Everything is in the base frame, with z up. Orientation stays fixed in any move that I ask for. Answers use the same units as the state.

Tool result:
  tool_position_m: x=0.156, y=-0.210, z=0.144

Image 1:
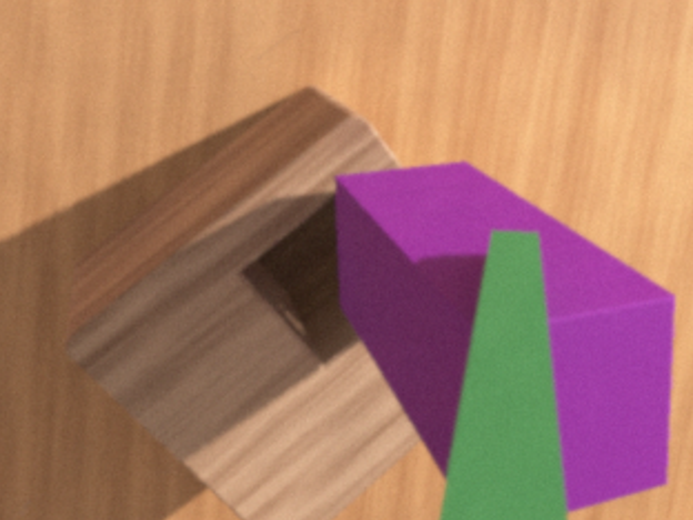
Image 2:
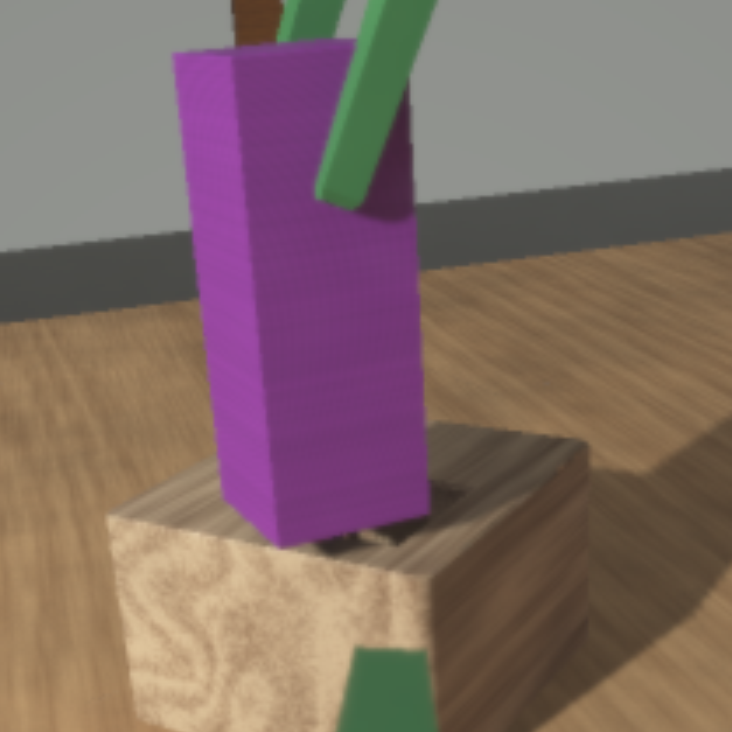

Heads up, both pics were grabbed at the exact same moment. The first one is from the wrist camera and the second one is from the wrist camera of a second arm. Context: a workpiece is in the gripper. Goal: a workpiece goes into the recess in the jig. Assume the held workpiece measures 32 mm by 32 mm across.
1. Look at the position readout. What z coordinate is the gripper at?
0.144 m
